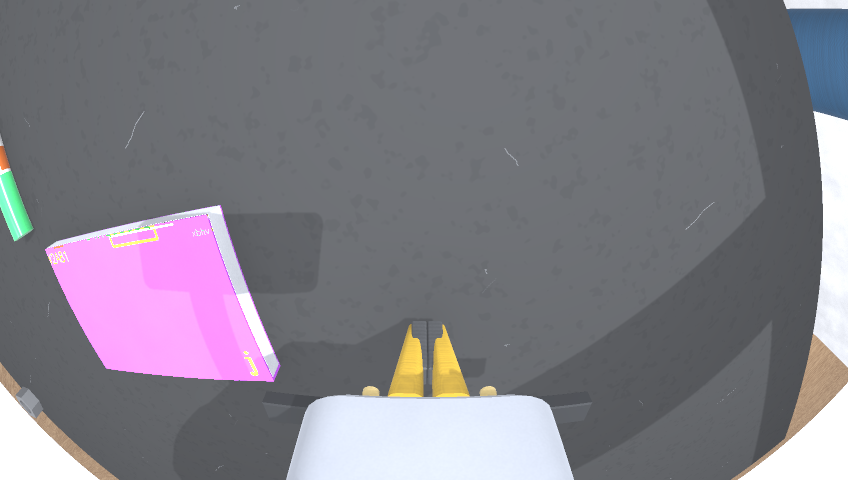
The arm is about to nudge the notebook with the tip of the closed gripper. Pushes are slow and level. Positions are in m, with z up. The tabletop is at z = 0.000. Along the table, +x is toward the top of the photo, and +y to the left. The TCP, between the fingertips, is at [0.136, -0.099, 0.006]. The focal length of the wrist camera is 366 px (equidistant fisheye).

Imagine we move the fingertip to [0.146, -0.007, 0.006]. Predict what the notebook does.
It slides along with almost no turn.
